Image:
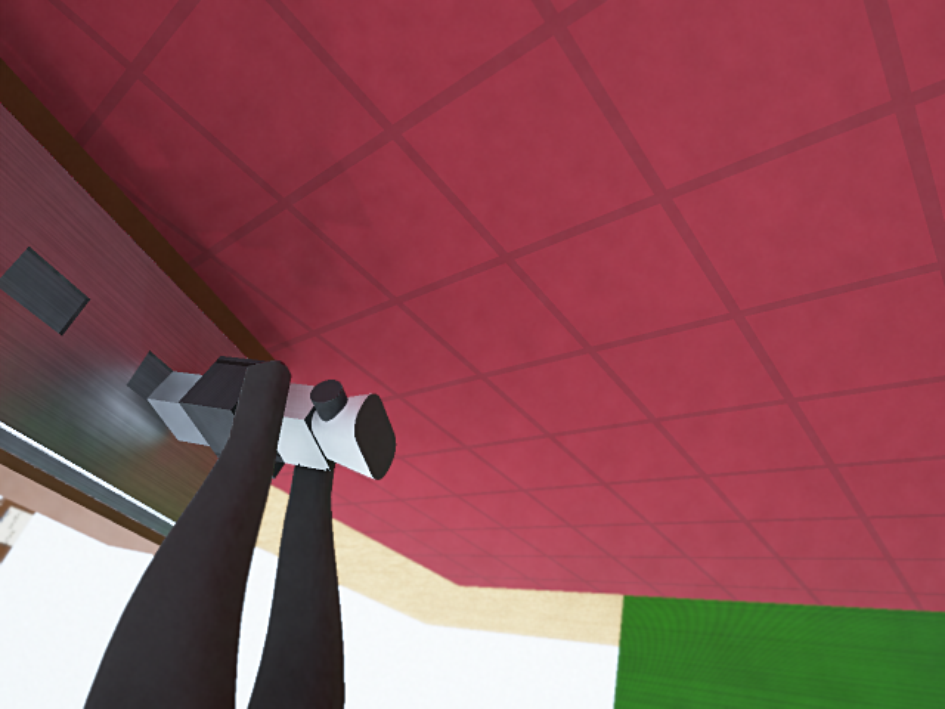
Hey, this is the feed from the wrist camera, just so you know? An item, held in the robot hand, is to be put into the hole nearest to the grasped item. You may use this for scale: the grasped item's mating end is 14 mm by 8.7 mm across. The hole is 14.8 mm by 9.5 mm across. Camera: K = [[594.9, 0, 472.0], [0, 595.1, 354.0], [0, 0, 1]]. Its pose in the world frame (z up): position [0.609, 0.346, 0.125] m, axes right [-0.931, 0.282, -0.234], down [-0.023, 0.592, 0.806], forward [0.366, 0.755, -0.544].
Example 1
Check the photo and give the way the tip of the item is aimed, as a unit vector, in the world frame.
[1.00, -0.05, -0.04]

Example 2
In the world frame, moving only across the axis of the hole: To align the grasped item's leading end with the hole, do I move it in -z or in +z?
-z

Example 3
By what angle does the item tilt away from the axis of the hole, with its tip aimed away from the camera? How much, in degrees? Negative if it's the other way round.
-1.2

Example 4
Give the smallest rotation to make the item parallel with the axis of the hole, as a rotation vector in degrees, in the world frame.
[0, -3, 3]

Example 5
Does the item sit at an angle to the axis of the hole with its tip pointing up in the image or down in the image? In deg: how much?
3.6 degrees up

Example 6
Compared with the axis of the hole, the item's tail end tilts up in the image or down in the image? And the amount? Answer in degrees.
3.6 degrees down

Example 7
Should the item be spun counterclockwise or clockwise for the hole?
Counterclockwise

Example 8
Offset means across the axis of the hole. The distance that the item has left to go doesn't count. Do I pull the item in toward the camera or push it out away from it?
Pull it in toward the camera, 2.1 mm.

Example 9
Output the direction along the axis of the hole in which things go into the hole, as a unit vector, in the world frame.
[1.00, 0.00, 0.00]

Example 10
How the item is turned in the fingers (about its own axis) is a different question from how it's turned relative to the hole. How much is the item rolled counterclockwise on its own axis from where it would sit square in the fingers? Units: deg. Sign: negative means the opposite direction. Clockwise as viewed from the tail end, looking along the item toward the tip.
-12.0

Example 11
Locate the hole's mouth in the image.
[160, 386]

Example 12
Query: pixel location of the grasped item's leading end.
[174, 405]

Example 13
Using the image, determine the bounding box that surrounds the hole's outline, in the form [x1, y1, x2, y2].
[126, 350, 191, 420]

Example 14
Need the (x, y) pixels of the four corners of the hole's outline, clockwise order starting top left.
[149, 350], [191, 386], [171, 420], [126, 385]

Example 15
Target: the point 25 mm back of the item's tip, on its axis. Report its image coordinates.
[261, 419]

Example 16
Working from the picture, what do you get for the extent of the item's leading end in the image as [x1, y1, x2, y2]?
[146, 372, 198, 438]

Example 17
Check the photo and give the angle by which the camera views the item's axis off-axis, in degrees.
43.7

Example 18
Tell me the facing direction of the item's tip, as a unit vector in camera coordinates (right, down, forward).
[-0.93, -0.09, 0.35]

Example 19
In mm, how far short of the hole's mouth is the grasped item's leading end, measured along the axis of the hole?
2.5 mm

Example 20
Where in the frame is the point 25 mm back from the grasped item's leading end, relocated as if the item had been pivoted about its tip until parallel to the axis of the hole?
[260, 412]

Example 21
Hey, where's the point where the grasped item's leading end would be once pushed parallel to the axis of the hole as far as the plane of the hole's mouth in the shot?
[166, 405]

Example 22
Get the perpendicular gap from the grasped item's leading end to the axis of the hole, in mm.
4.8
